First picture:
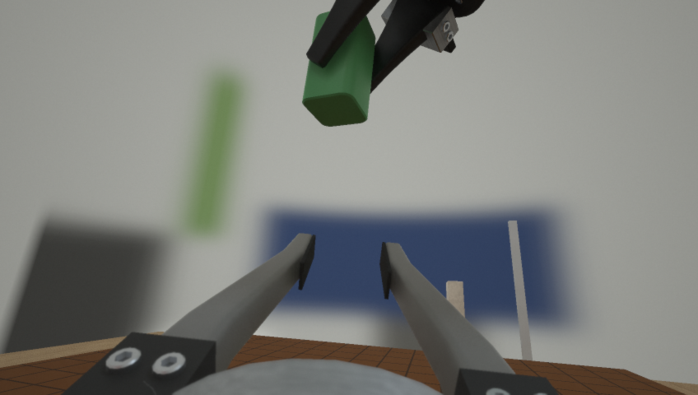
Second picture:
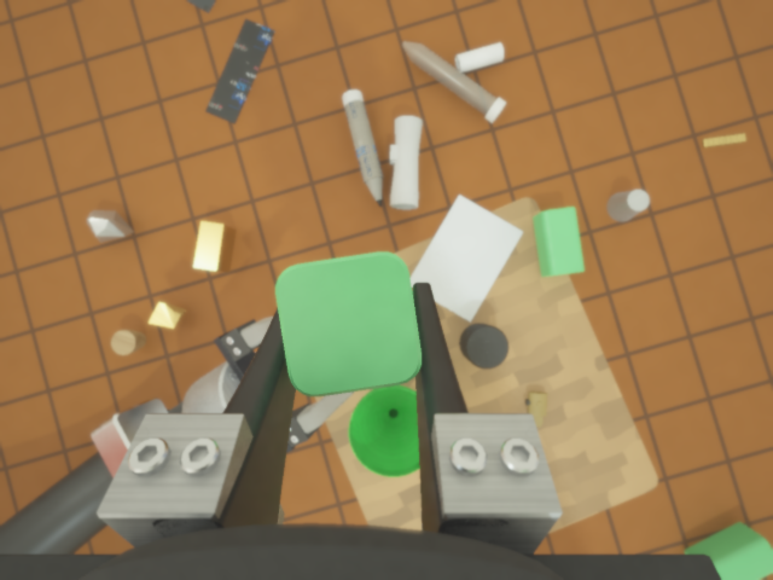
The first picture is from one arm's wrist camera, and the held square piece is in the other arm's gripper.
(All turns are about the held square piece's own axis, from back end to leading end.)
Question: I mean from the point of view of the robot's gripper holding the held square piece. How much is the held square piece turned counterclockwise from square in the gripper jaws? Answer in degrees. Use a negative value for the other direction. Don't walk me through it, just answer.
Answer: 9
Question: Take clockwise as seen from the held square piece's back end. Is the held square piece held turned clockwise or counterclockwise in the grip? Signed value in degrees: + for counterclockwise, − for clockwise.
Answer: 9
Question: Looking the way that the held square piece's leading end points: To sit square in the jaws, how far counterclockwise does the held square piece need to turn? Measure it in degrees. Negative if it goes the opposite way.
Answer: -9
